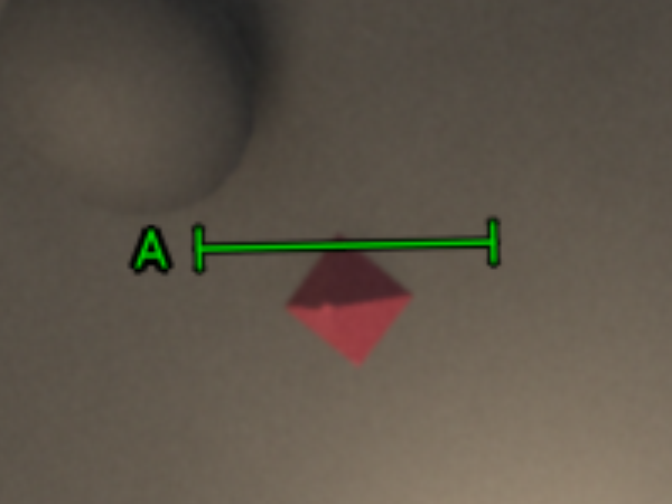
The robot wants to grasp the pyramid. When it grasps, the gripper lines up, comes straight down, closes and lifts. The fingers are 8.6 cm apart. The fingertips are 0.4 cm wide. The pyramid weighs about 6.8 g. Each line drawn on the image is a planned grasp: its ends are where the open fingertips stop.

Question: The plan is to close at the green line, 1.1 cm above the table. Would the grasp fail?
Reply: Yes.
